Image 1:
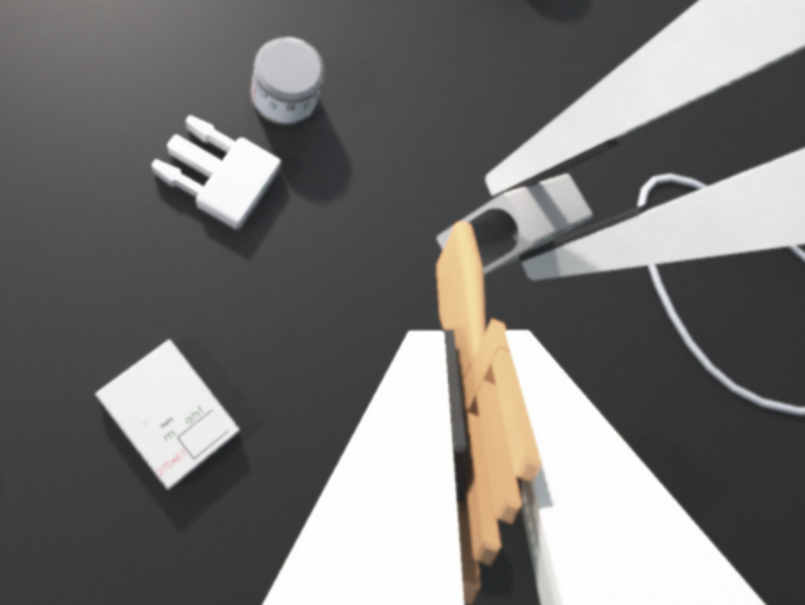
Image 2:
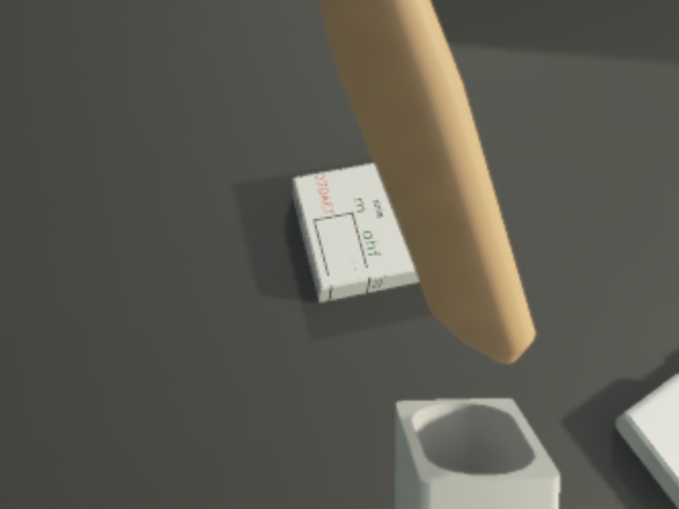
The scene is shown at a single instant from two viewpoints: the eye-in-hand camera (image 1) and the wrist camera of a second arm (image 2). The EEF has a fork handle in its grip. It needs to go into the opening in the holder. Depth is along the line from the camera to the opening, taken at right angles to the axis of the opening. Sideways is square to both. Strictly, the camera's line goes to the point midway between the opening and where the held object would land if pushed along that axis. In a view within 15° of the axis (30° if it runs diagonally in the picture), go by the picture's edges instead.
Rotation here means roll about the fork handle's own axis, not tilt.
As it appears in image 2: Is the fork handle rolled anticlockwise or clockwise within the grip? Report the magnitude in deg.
Clockwise, 23°
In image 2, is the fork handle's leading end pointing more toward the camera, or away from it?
Away
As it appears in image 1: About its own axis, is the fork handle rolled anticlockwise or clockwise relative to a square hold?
Clockwise
